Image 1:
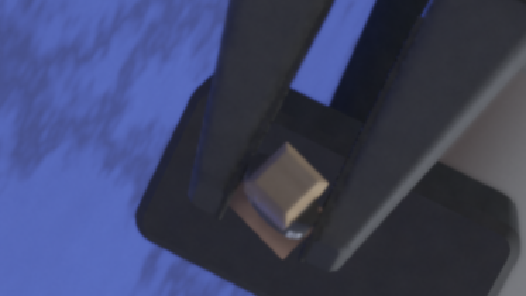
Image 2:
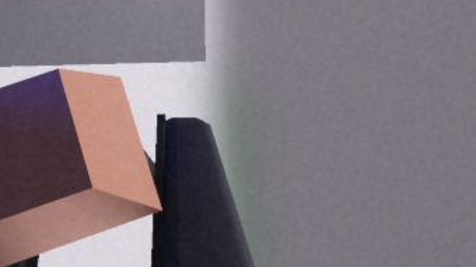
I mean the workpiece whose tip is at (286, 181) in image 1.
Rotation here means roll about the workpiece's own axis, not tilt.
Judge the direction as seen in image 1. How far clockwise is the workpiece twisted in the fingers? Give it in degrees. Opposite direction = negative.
19

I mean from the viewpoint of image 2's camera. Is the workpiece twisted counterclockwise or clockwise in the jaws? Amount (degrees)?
19° counterclockwise

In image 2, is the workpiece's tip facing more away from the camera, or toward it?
Away

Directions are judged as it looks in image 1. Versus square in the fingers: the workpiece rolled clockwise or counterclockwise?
Clockwise

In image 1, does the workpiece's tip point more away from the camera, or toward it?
Toward

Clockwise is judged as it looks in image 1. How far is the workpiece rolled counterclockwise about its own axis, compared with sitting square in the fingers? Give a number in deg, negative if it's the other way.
-19
